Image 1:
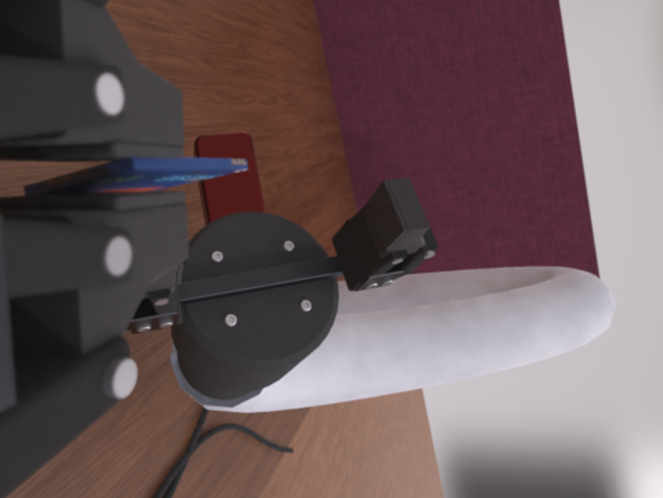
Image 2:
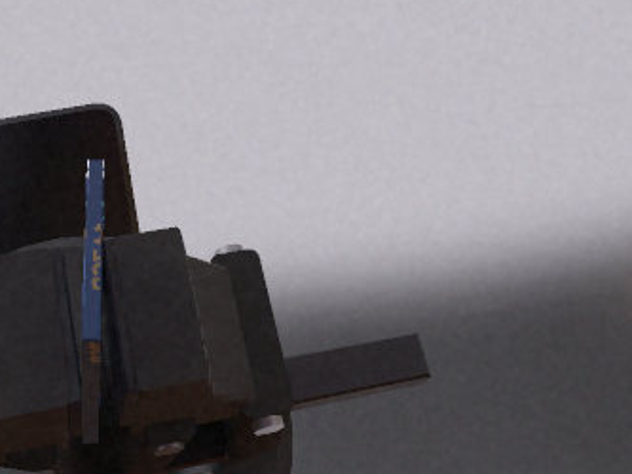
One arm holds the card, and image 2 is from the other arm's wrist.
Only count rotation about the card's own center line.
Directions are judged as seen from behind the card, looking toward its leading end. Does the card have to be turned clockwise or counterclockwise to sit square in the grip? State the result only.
clockwise
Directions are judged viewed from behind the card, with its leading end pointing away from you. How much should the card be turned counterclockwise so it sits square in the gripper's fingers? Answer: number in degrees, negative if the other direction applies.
-10
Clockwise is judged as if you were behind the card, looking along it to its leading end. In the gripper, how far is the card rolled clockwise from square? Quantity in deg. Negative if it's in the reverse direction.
-10
